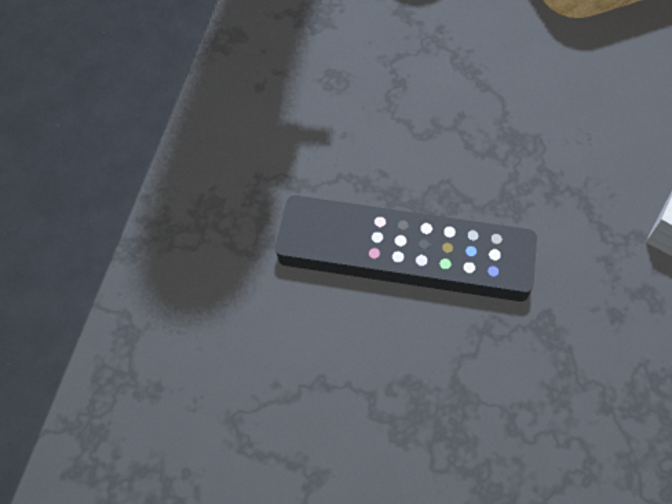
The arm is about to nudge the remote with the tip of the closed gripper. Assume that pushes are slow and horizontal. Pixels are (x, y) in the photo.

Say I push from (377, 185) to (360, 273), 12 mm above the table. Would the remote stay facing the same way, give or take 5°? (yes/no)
no
